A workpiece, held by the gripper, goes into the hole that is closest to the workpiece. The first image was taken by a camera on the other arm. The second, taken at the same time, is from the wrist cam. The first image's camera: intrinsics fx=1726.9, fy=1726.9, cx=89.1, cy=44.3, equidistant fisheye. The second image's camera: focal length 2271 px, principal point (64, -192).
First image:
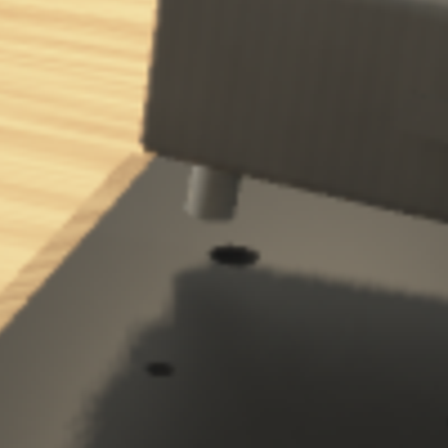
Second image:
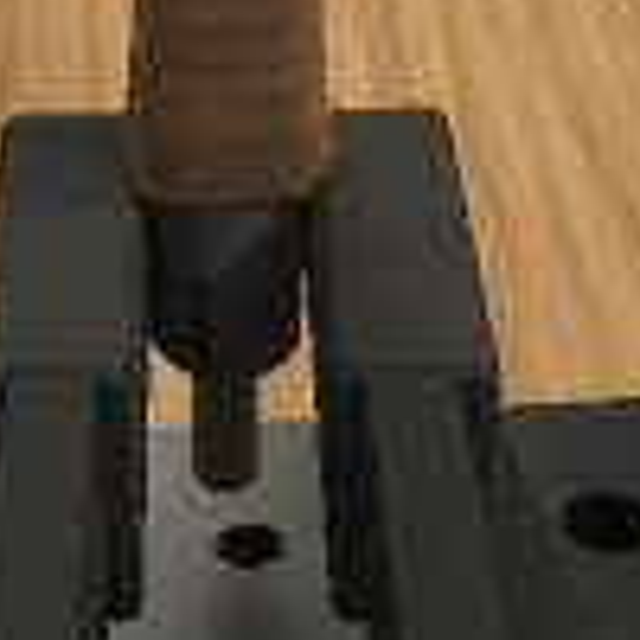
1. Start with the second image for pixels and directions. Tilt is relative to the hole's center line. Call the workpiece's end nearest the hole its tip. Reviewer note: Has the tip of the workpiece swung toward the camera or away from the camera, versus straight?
The tip has swung 5° away from the camera.
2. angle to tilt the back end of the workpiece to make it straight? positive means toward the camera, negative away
-5°
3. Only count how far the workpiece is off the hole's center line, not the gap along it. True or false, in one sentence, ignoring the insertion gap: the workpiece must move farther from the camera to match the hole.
False, it must not move farther from the camera.
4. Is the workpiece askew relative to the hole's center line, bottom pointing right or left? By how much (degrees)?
3° left
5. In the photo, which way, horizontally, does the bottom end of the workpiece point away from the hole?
Left
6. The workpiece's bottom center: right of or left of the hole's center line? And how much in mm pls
1.4 mm left
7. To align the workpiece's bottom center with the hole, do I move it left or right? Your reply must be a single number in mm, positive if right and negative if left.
1.4
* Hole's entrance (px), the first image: (234, 255)
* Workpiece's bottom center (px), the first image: (210, 213)
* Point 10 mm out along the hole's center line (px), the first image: (242, 155)
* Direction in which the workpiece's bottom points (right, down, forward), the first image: [-0.14, 0.95, 0.28]
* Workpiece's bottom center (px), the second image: (225, 472)
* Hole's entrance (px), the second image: (249, 545)
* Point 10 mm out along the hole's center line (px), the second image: (243, 421)
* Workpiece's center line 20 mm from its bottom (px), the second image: (226, 229)
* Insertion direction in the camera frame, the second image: [0.07, 0.94, 0.33]
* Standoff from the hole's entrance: 4.3 mm
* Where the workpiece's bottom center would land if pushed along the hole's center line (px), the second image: (228, 525)
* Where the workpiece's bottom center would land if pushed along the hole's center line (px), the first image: (206, 256)
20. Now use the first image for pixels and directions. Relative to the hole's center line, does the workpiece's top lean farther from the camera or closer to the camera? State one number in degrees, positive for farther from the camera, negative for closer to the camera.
1
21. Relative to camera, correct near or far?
Far
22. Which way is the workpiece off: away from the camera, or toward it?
toward
